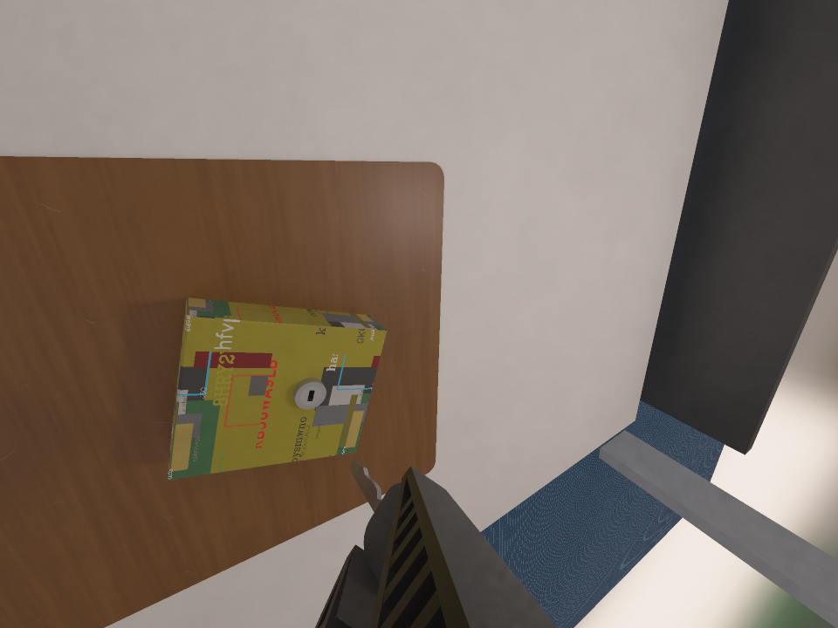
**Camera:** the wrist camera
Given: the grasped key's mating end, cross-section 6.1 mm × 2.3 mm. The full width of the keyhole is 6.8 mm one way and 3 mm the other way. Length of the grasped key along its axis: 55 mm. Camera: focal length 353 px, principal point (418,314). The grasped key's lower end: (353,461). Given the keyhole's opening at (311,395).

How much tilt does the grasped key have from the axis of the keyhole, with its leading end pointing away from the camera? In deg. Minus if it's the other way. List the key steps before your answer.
Leading end at (353,461)
30 mm back along its center line: (384,512)
If it were straight, that would be at (384,516)
The difference has a component of 2.2 px nearer to the camera
At about 1.7 px/mm, that's 2.2 / 1.7 = 1.3 mm
Its back end leans asin(1.3 / 30) = 2° that way, so its leading end points further from the camera
So: 2
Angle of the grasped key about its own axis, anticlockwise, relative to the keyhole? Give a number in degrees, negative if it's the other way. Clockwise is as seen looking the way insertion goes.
-23
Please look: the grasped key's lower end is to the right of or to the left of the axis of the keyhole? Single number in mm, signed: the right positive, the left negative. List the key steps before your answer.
Leading end at (353,461), keyhole at (311,395)
Gap along the axis ≈ 58.1 mm
Pushed straight in, it lands at (316,392)
Its miss has a component of 6.2 px to the right
Scale that way ≈ 1.91 px/mm
Offset = 6.2 / 1.91 = 3.2 mm
So: 3.2
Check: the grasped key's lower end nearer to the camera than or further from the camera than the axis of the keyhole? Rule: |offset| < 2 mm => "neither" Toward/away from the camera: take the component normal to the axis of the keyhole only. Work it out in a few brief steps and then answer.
Leading end at (353,461), keyhole at (311,395)
Gap along the axis ≈ 58.1 mm
Pushed straight in, it lands at (316,392)
Its miss has a component of 0.3 px nearer to the camera
Scale that way ≈ 1.46 px/mm
Offset = 0.3 / 1.46 = 0.2 mm
So: neither
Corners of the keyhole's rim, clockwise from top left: (309,390), (314,390), (312,401), (307,401)
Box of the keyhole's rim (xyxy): [307, 390, 314, 401]
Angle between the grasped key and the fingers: 36°
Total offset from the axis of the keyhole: 3.2 mm
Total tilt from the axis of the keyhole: 3°
